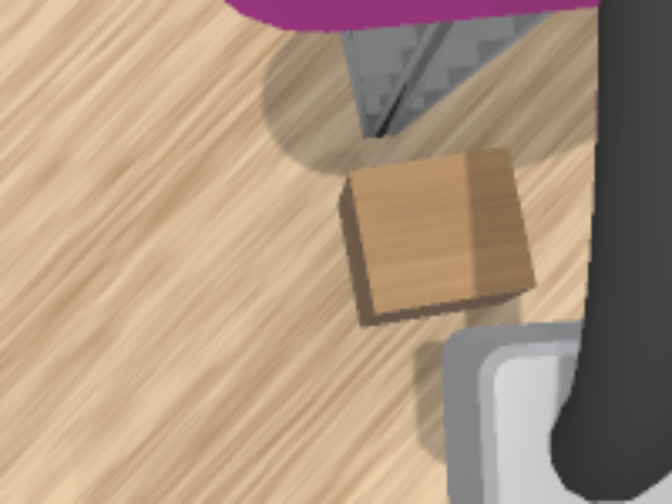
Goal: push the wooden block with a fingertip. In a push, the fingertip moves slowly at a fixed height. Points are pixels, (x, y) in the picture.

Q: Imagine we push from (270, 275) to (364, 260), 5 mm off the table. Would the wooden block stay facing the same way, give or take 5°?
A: Yes.
